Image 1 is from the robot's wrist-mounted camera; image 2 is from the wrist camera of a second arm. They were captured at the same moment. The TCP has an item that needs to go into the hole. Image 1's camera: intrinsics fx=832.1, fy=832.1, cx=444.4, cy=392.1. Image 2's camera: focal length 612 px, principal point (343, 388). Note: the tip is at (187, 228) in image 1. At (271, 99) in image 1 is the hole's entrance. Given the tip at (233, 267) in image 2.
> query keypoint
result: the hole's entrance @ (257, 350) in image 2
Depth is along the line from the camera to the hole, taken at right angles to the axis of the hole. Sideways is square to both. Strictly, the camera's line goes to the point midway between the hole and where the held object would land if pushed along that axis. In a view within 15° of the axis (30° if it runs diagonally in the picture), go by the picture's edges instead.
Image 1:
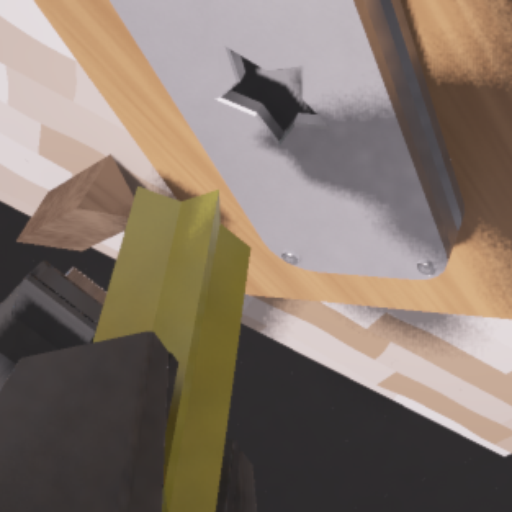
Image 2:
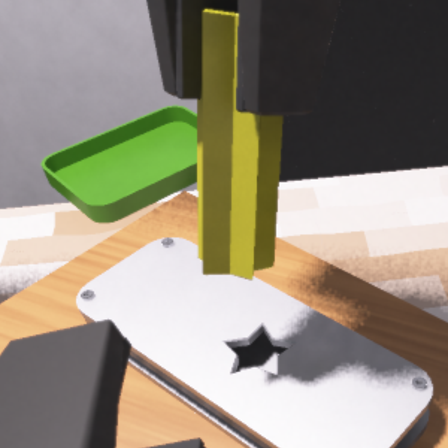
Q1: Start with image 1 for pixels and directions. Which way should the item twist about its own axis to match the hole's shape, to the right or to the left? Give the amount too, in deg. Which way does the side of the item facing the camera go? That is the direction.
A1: 0°

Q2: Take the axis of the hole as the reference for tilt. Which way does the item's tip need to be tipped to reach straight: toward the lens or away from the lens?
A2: Toward the lens, by 20°.

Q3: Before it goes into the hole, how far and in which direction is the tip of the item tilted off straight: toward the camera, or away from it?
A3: 20° away from the camera

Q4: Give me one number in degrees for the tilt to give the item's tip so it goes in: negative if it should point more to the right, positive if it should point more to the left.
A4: -10°

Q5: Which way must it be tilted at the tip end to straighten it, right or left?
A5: right

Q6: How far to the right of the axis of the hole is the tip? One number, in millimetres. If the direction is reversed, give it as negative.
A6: -2

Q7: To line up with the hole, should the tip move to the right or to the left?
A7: right
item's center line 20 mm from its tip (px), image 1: (168, 318)
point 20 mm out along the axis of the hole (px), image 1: (227, 183)
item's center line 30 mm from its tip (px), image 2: (237, 140)
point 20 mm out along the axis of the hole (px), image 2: (248, 299)
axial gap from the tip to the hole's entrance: 31 mm
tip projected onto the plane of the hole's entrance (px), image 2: (250, 351)
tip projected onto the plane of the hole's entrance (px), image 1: (260, 93)
